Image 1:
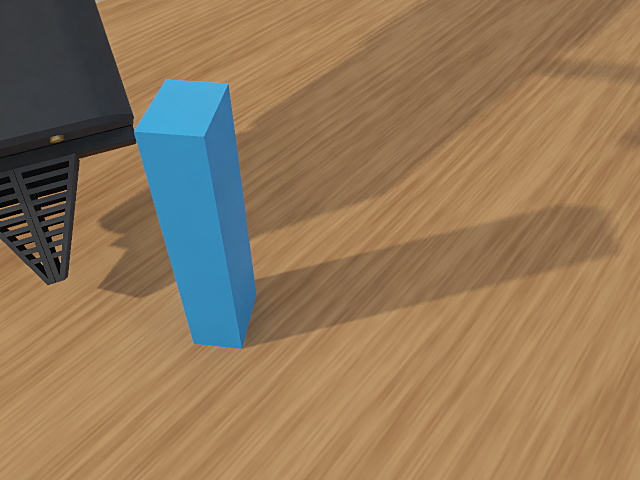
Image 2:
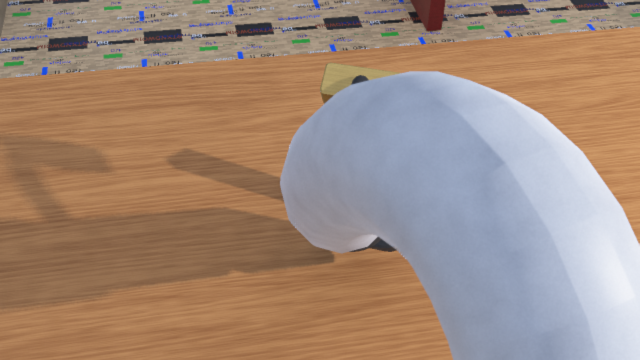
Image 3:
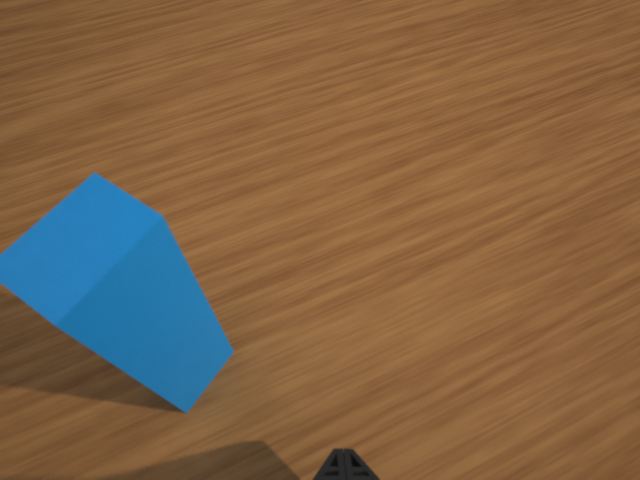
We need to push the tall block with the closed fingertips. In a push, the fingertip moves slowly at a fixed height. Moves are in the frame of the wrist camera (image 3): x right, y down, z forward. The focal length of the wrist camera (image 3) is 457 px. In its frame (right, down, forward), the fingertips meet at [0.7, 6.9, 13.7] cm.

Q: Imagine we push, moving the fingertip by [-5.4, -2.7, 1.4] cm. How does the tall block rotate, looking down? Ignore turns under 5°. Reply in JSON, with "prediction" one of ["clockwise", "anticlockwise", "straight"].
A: {"prediction": "clockwise"}
